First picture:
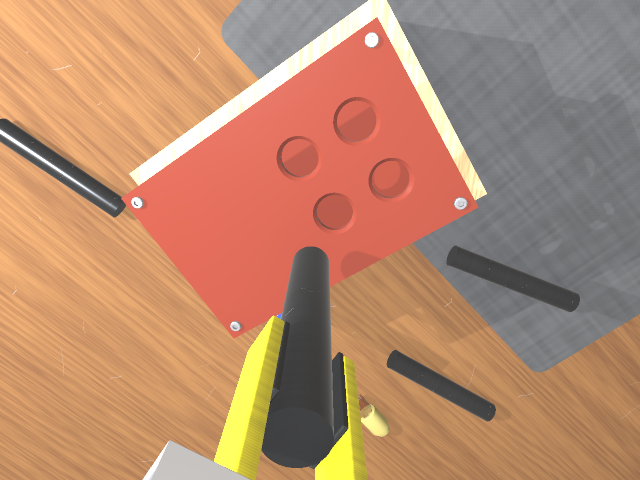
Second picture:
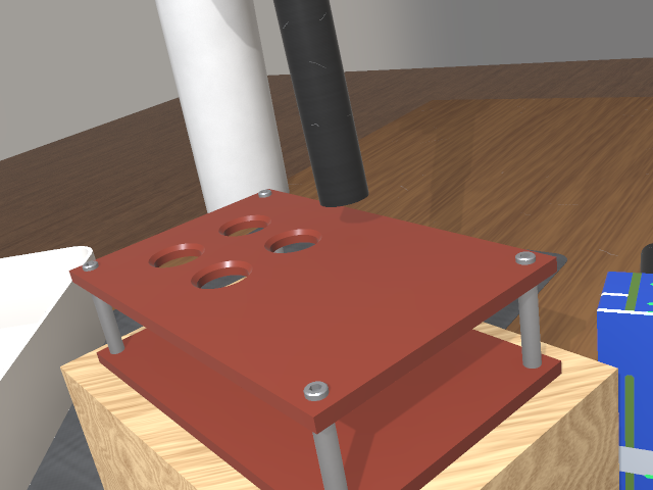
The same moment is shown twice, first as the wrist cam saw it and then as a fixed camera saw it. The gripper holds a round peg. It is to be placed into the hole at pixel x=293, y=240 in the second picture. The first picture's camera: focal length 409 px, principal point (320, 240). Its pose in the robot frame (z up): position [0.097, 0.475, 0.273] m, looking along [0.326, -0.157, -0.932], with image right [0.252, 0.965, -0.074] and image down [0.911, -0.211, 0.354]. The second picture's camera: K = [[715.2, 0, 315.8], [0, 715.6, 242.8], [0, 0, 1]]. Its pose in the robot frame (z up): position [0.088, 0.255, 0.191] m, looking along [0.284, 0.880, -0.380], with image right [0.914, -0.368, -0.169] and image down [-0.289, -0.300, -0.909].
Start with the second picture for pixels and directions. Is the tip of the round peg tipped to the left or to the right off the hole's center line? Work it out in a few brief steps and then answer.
Tip at (344, 198)
50 mm back along its center line: (307, 27)
If it were straight, that would be at (316, 26)
The difference has a component of 8.6 px to the left
At about 3.66 px/mm, that's 8.6 / 3.66 = 2.3 mm
Its back end leans asin(2.3 / 50) = 3° that way, so its tip points to the right
So: Right
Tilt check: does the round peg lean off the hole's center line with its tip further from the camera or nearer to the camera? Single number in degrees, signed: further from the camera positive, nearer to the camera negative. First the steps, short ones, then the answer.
If it were straight, the round peg would be seen about 71° from end-on
It's seen about 74° from end-on
Its back end leans 74 - 71 = 3° further from the camera, so its tip points nearer to the camera
So: -3
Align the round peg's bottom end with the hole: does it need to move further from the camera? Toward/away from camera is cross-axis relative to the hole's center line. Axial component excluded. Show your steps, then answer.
The second picture: tip at (344, 198), hole at (293, 240)
The first picture: tip at (310, 263), hole at (334, 213)
Let g be the gap along the axis, d the offset away from the second picture's camera, and s the offset to the right in the second picture
s ≈ 17.8 mm
In the second picture it looks 9.3 mm out along the axis: 0.93 g + 0.37 d - 0.02 s = 9.3
In the first picture it looks -6.8 mm across the axis (right is positive): 1.0 d + 0.05 s = -6.8
Solving: g = 13.4 mm, d = -7.7 mm
So: Yes
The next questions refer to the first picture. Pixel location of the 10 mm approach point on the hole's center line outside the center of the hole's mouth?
(333, 221)
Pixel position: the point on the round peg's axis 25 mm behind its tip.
(308, 289)
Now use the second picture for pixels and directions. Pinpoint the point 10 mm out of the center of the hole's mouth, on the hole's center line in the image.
(287, 211)
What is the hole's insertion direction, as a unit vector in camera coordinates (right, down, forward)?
[0.17, 0.91, 0.38]
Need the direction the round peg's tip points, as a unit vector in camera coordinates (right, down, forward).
[0.22, 0.92, 0.32]
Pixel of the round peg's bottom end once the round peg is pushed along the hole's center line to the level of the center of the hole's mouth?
(351, 239)
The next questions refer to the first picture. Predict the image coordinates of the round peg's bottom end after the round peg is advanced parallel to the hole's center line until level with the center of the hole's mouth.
(313, 251)
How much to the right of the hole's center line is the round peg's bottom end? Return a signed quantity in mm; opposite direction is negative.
-5.7
